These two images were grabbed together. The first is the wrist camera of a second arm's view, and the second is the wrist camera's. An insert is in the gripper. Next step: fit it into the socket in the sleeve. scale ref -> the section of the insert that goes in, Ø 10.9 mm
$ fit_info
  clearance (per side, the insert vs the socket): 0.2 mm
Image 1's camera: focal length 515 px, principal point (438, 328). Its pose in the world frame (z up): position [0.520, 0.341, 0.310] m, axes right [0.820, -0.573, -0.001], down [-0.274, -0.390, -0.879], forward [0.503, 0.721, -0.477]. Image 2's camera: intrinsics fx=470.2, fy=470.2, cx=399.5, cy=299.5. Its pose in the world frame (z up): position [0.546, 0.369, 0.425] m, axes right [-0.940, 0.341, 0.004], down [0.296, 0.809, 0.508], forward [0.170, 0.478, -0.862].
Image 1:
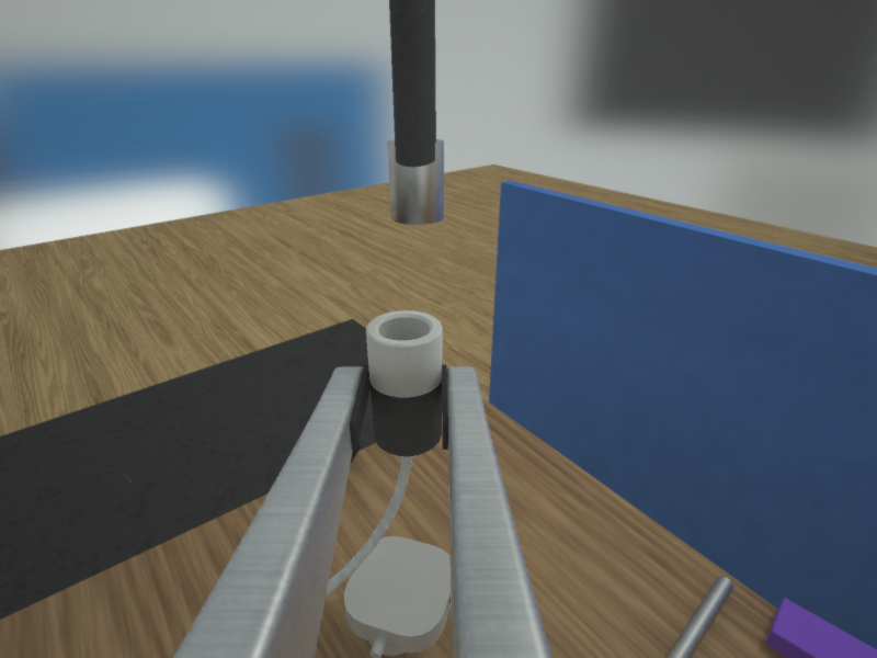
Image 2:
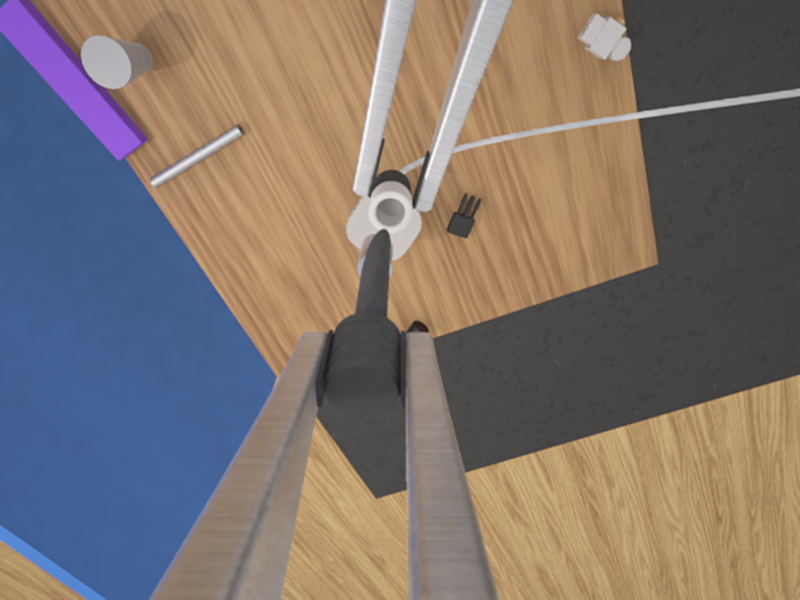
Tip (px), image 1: (417, 218)
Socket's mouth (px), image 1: (404, 326)
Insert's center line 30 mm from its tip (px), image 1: (413, 51)
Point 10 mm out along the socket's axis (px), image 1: (402, 283)
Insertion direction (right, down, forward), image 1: [0.00, 0.88, 0.47]
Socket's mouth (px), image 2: (390, 213)
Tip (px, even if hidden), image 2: (376, 247)
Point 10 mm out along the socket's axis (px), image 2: (390, 223)
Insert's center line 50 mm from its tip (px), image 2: (367, 340)
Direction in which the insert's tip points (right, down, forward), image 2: [0.01, -0.56, 0.83]
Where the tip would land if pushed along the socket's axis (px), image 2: (379, 222)
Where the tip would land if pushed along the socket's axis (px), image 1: (419, 316)
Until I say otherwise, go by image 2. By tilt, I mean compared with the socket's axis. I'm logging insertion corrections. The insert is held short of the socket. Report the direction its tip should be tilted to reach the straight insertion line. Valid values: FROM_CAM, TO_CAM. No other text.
FROM_CAM
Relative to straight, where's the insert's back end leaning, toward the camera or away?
It's leaning away from the camera.
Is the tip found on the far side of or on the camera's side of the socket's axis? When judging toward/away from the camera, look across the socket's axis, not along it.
Far side
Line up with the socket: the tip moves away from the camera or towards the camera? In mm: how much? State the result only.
Towards, 4.0 mm
